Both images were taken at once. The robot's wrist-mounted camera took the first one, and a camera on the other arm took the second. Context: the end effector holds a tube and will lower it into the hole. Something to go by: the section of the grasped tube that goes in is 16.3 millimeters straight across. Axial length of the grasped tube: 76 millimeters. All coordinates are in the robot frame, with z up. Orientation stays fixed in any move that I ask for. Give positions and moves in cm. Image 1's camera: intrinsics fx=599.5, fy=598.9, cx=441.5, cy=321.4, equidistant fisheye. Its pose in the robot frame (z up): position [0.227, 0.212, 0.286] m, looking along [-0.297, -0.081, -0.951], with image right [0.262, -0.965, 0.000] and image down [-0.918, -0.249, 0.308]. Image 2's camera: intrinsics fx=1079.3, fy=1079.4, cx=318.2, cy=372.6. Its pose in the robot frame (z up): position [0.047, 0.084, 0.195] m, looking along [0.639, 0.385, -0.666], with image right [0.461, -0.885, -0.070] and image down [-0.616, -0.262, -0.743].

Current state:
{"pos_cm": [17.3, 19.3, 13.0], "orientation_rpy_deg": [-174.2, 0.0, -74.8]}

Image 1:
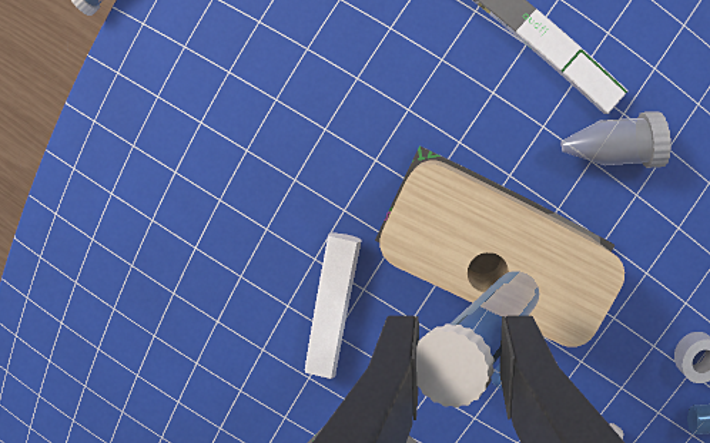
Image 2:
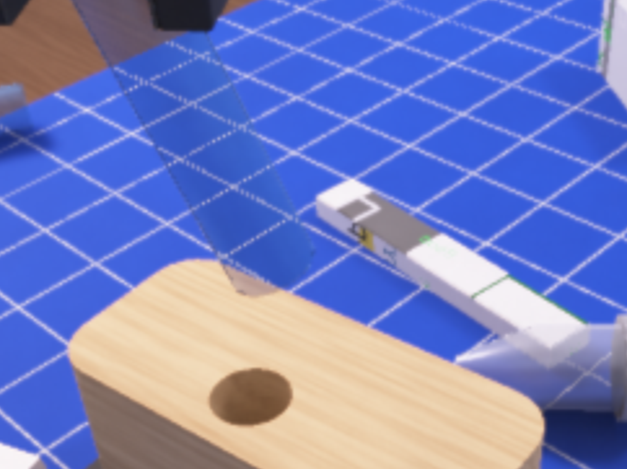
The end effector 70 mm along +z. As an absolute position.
[17.3, 19.3, 20.0]

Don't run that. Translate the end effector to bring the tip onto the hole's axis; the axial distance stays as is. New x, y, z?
[17.1, 20.1, 13.0]
